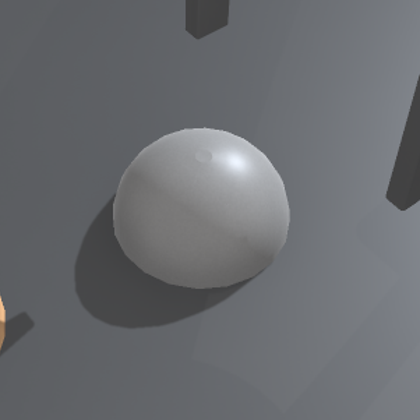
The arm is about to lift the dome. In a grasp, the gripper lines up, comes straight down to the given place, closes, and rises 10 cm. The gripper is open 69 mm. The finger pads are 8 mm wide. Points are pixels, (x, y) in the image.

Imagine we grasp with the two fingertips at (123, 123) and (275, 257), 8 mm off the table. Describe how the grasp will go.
It's held firmly, and lifts cleanly.
